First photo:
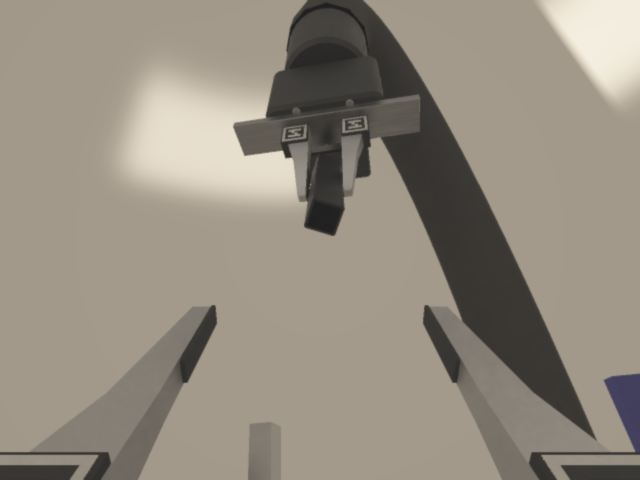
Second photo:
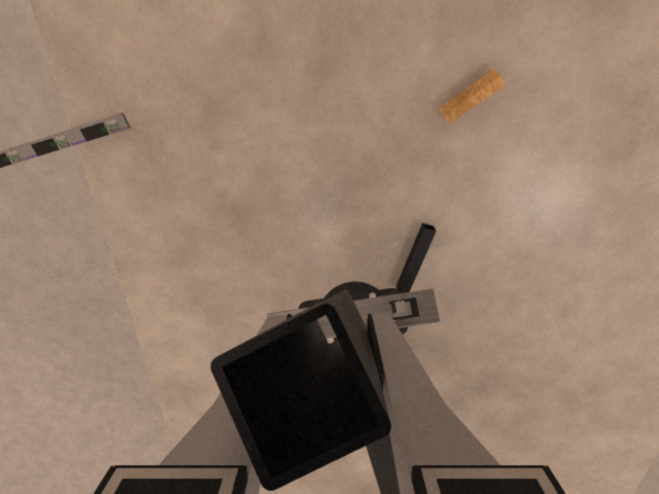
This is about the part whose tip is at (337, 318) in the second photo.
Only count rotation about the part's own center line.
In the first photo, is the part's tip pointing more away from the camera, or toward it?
Toward

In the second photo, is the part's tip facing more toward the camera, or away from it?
Away

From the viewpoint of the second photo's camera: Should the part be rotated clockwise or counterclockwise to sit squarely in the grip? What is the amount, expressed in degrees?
Clockwise, 26°

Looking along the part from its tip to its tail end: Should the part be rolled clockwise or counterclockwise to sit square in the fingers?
Counterclockwise

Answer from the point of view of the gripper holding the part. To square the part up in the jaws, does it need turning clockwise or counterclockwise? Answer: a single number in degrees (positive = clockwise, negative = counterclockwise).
26
